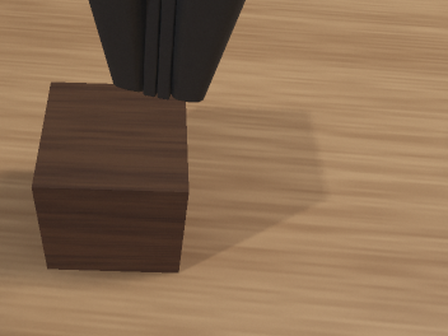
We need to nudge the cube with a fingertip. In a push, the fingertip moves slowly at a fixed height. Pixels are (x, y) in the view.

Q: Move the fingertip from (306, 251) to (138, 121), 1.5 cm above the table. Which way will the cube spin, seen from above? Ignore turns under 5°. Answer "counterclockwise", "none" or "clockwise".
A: counterclockwise
